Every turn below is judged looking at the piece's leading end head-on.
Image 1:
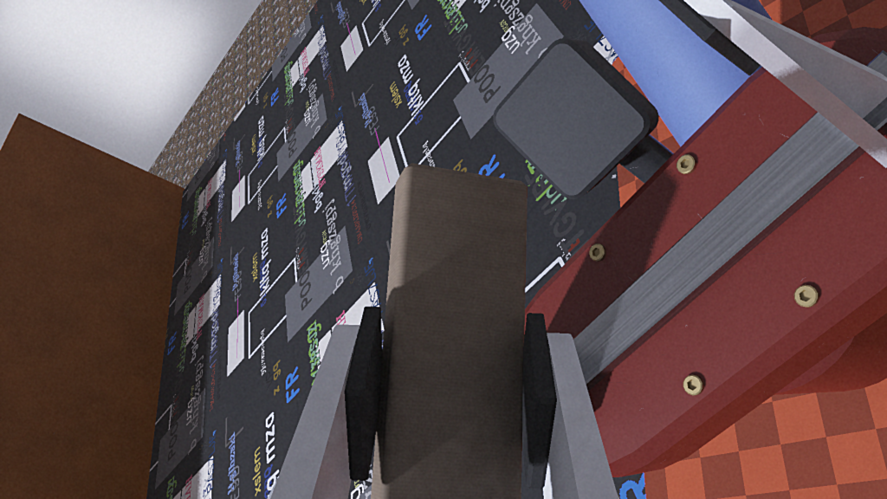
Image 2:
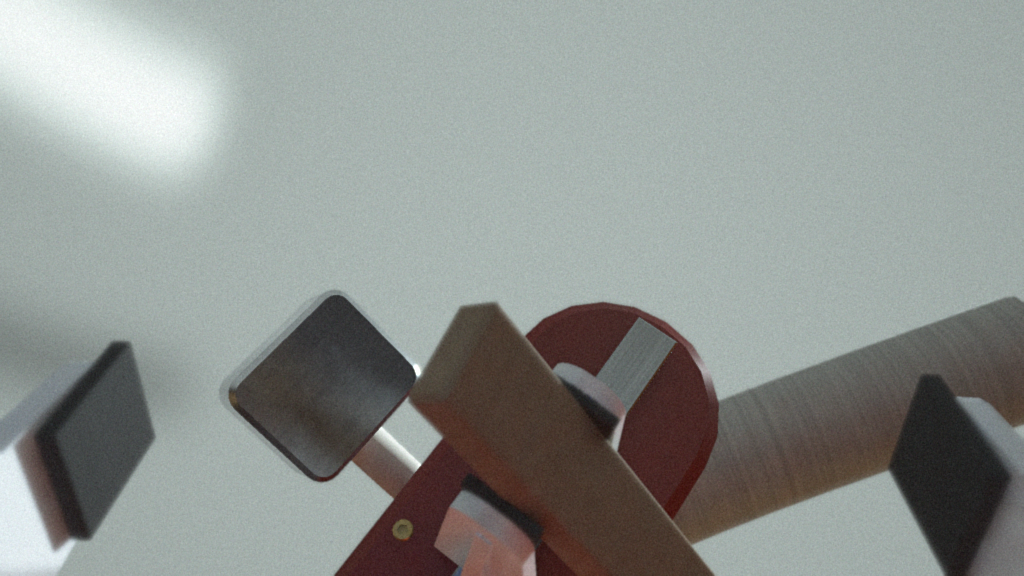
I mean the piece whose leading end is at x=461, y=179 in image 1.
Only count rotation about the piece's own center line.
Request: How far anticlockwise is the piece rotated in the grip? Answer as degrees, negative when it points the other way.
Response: +16
